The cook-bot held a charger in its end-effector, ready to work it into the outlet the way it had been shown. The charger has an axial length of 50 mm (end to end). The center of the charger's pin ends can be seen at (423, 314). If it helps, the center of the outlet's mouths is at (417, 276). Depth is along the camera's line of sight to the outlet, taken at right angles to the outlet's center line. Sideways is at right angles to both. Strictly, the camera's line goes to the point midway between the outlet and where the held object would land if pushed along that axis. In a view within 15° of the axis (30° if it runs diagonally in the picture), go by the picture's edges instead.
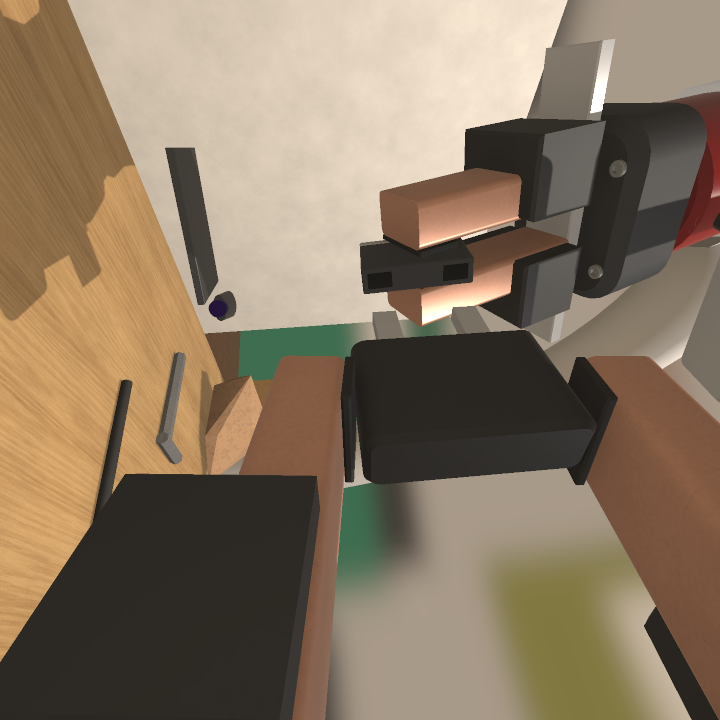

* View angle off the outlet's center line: 25 degrees
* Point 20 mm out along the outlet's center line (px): (427, 308)
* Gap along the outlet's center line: 11.2 mm
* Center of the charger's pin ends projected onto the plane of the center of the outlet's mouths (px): (418, 296)
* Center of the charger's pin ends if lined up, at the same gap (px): (423, 293)

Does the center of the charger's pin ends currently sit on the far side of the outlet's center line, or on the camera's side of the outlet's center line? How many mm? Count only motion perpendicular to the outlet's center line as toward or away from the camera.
Far side, 6.2 mm

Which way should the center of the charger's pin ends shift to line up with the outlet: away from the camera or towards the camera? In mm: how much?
Towards, 6.2 mm

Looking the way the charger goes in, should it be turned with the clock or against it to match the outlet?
Against it

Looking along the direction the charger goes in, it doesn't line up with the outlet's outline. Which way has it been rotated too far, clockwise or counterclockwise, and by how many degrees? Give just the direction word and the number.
clockwise 5

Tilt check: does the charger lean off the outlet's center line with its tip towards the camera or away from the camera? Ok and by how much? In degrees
Towards, 5 degrees

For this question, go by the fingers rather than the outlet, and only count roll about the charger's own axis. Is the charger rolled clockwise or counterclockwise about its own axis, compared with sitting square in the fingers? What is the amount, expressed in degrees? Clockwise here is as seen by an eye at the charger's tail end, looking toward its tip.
0 degrees
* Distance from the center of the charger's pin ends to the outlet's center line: 6.4 mm
